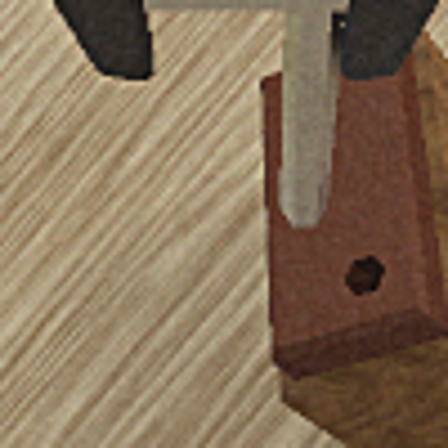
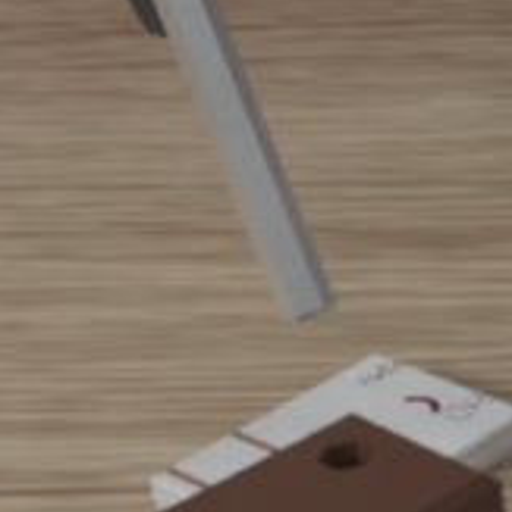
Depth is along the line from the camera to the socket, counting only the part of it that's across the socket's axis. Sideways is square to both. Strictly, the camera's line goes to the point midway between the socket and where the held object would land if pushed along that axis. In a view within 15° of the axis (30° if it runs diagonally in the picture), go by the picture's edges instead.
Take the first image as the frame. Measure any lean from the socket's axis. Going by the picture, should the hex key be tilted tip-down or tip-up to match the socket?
tip-up
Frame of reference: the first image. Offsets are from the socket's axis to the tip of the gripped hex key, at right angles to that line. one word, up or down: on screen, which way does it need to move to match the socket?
down
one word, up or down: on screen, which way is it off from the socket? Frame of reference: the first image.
up
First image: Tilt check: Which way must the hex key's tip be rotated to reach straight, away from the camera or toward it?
The tip must be rotated 24° toward the camera.
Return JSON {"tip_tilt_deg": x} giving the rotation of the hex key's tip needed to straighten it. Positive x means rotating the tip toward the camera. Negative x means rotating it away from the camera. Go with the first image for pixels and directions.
{"tip_tilt_deg": 24}
